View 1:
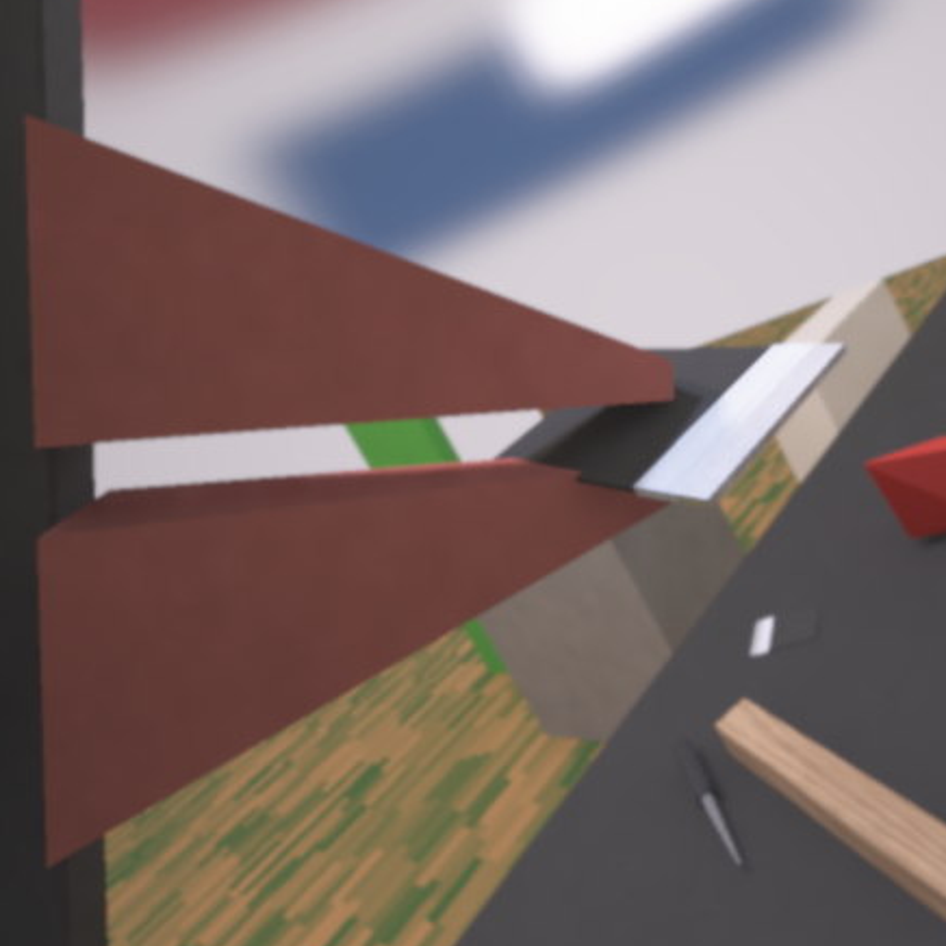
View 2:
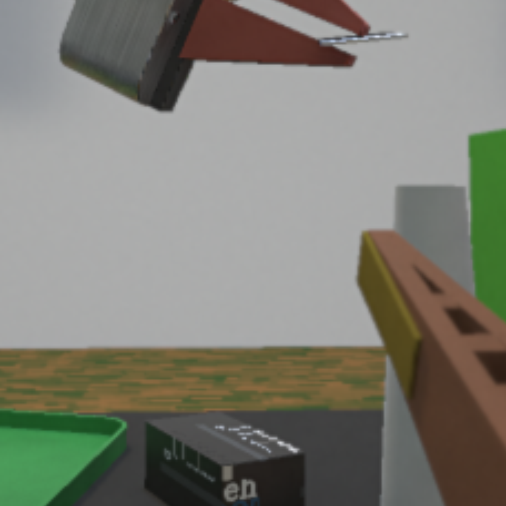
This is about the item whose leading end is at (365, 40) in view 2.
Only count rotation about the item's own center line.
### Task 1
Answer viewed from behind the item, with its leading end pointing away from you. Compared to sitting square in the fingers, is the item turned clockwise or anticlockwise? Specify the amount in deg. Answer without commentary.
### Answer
Clockwise, 29°
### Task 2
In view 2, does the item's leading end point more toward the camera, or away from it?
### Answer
Toward
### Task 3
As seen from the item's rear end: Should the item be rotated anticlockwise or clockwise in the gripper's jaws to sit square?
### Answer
Anticlockwise
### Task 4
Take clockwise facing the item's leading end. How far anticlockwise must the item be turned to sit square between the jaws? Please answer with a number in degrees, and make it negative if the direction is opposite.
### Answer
-29
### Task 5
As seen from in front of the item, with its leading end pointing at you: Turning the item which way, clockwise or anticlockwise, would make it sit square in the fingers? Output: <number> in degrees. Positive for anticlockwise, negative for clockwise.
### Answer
-29
